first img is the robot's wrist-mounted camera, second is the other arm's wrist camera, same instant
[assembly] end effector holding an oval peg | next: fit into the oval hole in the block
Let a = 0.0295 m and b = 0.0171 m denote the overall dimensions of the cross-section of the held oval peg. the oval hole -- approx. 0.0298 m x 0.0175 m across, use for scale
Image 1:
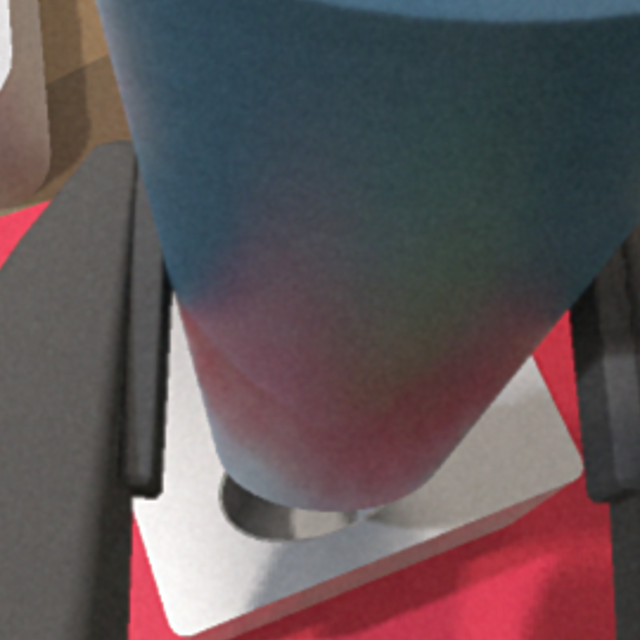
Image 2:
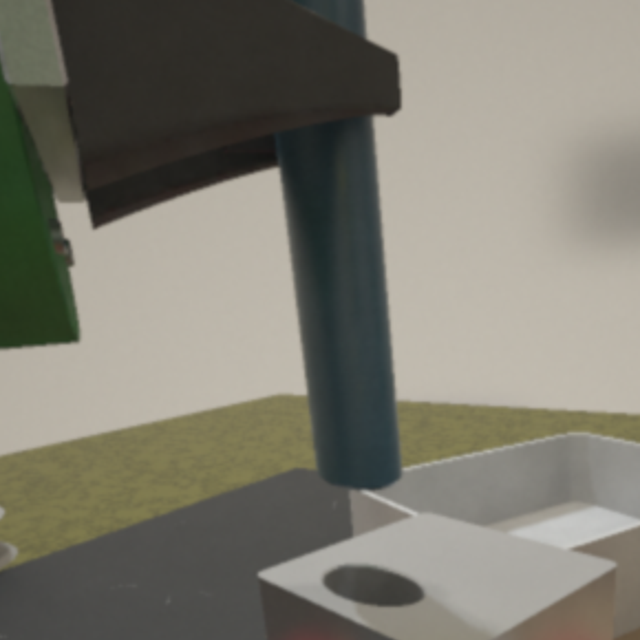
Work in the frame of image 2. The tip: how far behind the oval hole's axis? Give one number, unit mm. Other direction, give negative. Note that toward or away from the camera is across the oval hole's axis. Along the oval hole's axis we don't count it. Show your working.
Tip at [358, 475], oval hole at [371, 583]
Gap along the axis ≈ 26.4 mm
Pushed straight in, it lands at [367, 585]
Its miss has a component of 1.3 px toward the viewer
Scale that way ≈ 1.75 px/mm
Offset = 1.3 / 1.75 = 0.7 mm
Answer: -0.7
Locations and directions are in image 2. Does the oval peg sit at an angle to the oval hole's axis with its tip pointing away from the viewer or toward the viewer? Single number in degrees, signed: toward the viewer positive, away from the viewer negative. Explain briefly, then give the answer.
If it were straight, the oval peg would be seen about 75° from end-on
It's seen about 75° from end-on
Its tail end leans 75 - 75 = 0°
Answer: 0
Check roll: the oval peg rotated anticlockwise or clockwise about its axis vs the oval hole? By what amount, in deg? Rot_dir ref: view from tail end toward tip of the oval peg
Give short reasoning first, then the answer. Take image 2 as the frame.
Across its tip, its midline runs from [325, 481] to [390, 469]
Matched to the oval hole, that would run from [331, 483] to [384, 467]
So it's rolled about 21° clockwise
Answer: 21° clockwise
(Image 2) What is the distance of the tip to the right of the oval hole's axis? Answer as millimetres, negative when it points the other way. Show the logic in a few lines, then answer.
Tip at [358, 475], oval hole at [371, 583]
Gap along the axis ≈ 26.4 mm
Pushed straight in, it lands at [367, 585]
Its miss has a component of 4.1 px to the left
Scale that way ≈ 4.31 px/mm
Offset = 4.1 / 4.31 = 1.0 mm
Answer: -1.0
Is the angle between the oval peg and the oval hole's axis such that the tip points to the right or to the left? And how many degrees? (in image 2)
1° right
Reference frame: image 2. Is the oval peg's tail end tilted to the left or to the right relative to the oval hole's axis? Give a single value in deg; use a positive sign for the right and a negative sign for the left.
-1
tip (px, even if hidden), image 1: [330, 444]
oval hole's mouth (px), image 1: [317, 471]
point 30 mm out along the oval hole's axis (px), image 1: [328, 429]
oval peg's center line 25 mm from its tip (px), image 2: [346, 358]
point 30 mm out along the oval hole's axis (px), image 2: [361, 458]
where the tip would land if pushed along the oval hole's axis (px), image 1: [320, 479]
